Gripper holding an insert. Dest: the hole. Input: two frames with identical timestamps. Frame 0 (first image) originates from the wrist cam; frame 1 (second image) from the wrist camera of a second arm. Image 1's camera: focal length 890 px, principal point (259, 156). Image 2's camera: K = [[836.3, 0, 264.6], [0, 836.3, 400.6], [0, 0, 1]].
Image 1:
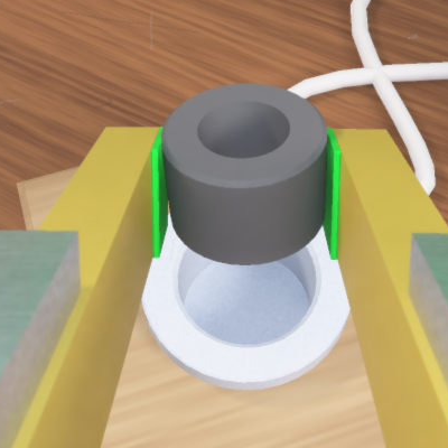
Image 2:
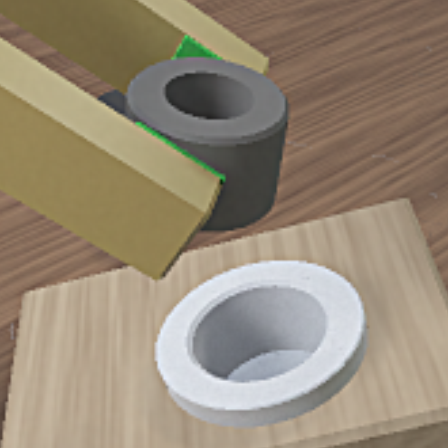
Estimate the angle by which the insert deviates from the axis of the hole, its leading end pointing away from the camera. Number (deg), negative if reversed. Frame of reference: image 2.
6
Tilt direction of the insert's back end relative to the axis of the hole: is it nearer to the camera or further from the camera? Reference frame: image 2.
Nearer
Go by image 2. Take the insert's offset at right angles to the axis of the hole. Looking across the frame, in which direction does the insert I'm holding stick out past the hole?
To the left.
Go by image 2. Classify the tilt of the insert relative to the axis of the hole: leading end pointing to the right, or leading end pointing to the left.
Left
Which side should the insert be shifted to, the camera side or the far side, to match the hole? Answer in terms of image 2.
The camera side, 1.0 mm.
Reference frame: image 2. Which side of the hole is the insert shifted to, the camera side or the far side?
The far side, 1.0 mm.
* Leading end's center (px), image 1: (248, 208)
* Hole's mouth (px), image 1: (247, 275)
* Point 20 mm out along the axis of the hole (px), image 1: (247, 232)
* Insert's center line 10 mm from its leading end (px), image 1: (245, 162)
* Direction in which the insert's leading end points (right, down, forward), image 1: [0.03, 0.77, 0.64]
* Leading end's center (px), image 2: (201, 186)
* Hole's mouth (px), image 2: (257, 327)
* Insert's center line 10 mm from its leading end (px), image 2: (206, 134)
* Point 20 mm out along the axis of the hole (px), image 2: (233, 249)
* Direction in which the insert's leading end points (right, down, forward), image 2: [-0.13, 0.66, 0.74]
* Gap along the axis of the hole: 3.39 cm
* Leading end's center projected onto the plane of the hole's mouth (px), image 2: (246, 328)
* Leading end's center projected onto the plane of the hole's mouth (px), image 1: (247, 286)
